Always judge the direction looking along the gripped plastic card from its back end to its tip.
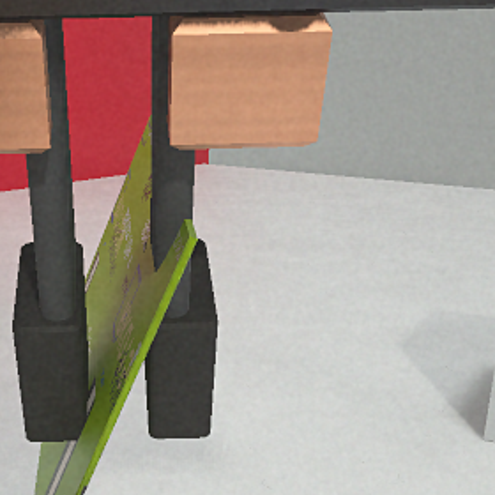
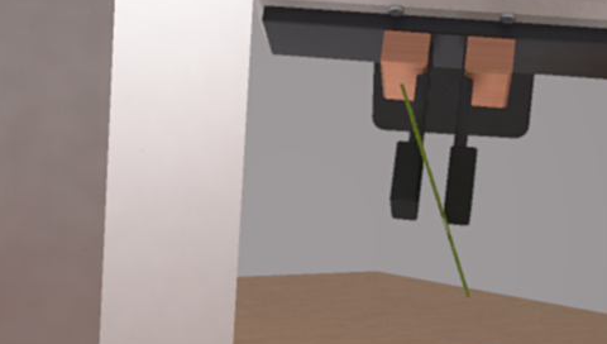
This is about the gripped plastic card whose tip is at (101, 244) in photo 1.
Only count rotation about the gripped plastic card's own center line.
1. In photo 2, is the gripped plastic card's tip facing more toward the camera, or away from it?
Toward

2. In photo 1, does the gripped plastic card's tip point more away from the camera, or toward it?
Away

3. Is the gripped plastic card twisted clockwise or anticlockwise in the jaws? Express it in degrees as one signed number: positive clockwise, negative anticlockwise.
23
